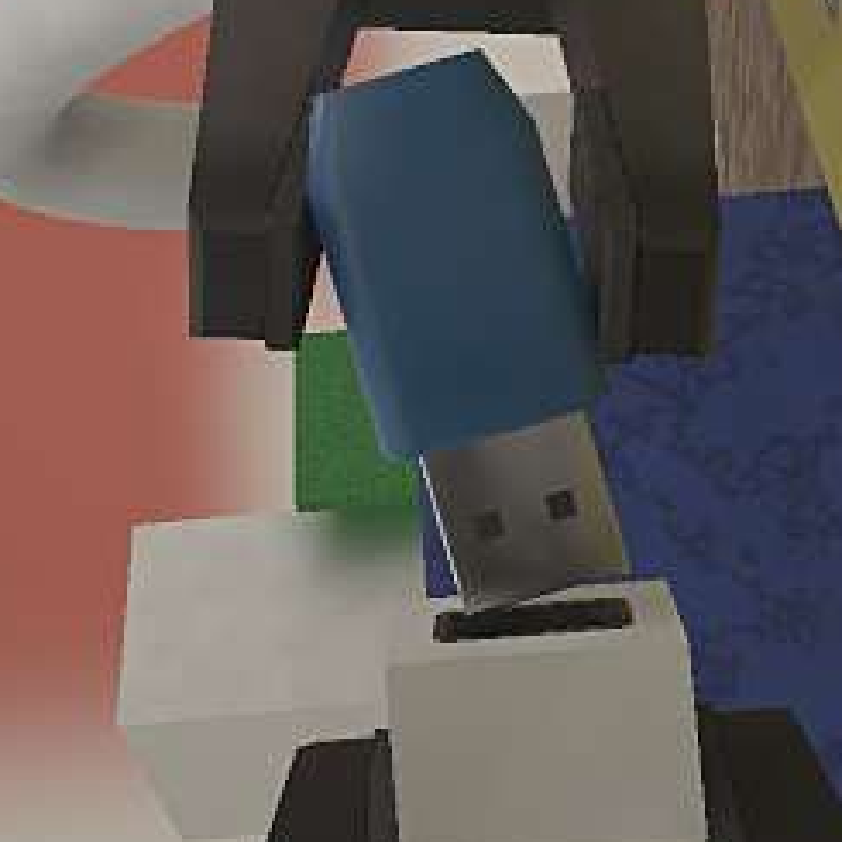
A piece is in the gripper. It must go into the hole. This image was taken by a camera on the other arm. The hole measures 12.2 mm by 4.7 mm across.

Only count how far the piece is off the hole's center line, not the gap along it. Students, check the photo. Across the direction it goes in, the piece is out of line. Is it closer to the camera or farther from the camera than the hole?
Farther

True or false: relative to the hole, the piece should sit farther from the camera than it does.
False

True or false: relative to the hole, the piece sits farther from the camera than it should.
True

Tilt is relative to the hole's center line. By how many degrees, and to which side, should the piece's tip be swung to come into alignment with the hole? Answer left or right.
11 degrees, left

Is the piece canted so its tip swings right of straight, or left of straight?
Right

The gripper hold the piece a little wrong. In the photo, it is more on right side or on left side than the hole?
Right side

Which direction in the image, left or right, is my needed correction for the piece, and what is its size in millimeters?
Left, 1 mm

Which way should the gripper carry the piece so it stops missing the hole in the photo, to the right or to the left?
It should carry it to the left.
